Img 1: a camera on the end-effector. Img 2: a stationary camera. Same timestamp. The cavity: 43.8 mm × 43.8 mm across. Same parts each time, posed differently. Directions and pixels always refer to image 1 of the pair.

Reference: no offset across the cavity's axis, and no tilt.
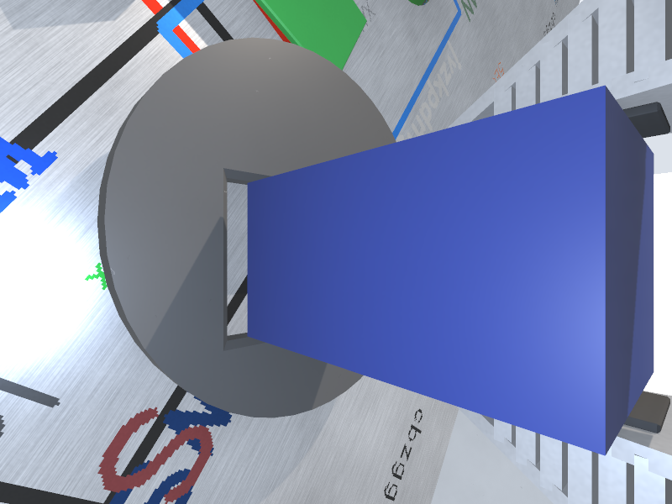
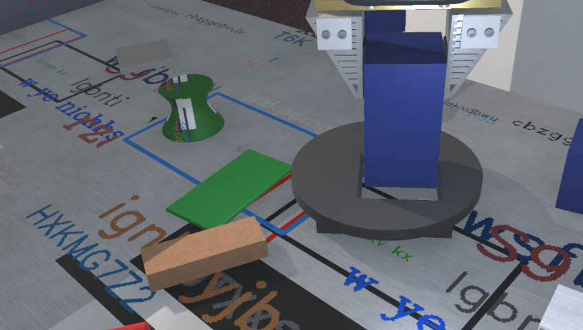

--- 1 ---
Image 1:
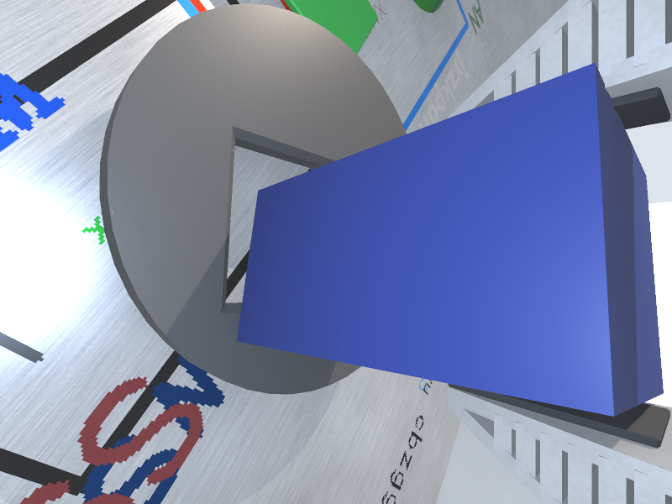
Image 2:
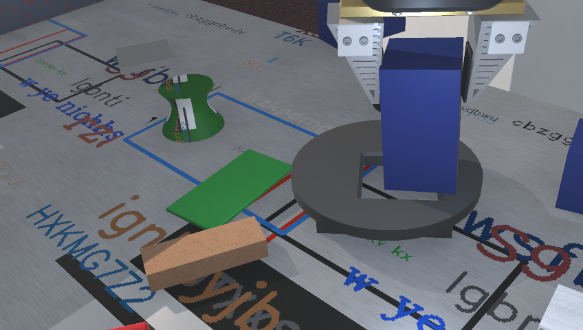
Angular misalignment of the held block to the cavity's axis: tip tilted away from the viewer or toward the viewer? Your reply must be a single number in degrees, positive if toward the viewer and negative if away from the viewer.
0
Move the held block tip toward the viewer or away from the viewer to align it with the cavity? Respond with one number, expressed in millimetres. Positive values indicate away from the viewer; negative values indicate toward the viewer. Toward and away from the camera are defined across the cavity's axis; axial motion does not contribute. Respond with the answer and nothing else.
0
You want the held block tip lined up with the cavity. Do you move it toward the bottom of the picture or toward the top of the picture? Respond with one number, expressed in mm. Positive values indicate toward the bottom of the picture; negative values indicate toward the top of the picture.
-14
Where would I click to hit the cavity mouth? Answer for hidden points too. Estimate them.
[301, 229]
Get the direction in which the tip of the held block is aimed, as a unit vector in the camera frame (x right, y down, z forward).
[-0.69, 0.08, 0.72]

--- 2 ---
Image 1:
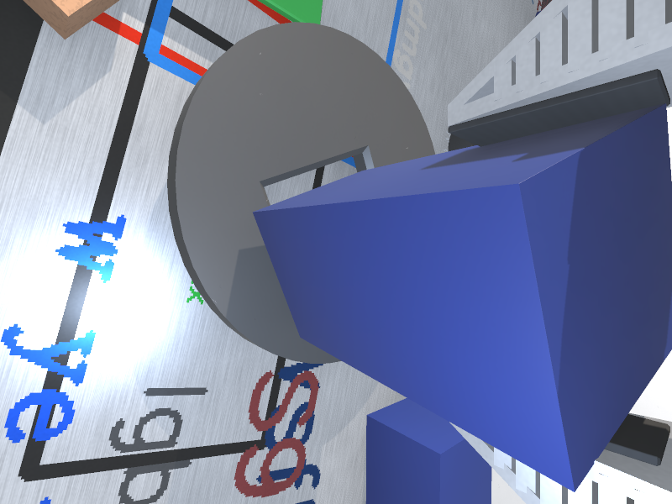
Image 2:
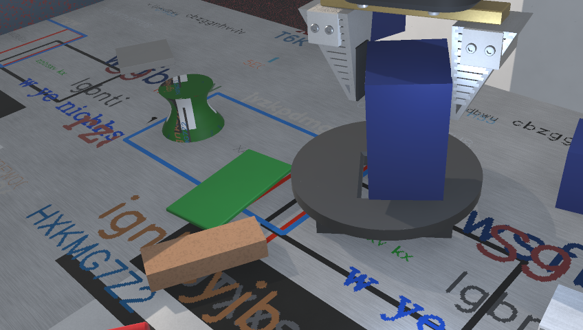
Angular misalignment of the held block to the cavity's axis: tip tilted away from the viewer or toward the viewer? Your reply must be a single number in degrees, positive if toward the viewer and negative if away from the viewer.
-7
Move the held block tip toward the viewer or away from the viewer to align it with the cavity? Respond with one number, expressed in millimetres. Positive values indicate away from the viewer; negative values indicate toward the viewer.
10
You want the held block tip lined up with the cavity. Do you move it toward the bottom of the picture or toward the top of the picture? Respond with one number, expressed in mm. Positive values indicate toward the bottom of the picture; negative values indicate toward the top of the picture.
-7
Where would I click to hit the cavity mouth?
[340, 229]
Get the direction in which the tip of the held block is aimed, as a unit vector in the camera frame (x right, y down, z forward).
[-0.53, -0.06, 0.84]

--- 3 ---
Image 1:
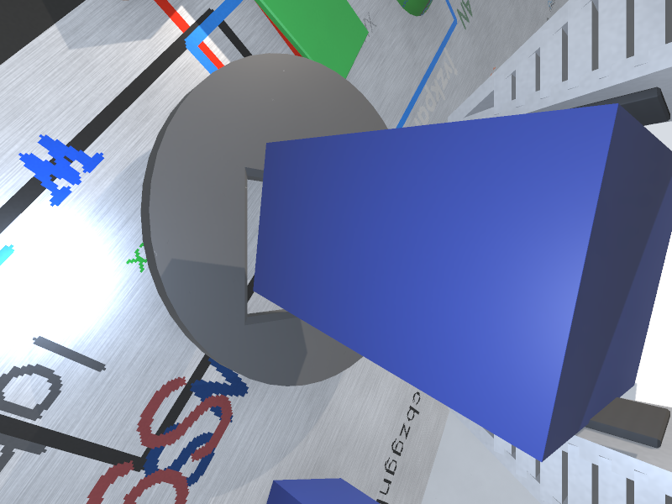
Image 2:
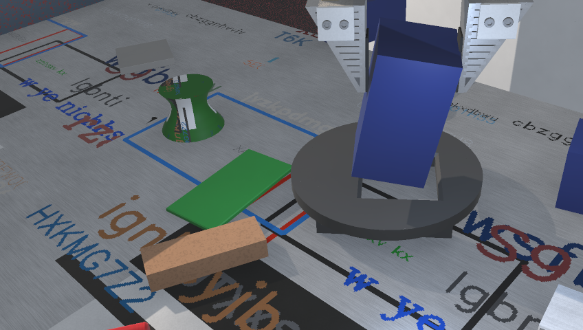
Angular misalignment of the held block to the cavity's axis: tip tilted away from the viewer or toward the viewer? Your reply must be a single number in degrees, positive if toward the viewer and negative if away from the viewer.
-5
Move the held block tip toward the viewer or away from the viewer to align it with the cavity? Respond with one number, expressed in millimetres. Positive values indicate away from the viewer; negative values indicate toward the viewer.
7
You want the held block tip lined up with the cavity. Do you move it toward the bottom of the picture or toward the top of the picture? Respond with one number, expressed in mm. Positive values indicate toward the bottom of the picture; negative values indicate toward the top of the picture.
7
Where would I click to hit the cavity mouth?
[307, 246]
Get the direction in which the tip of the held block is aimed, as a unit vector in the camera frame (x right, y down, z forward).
[-0.61, -0.18, 0.77]
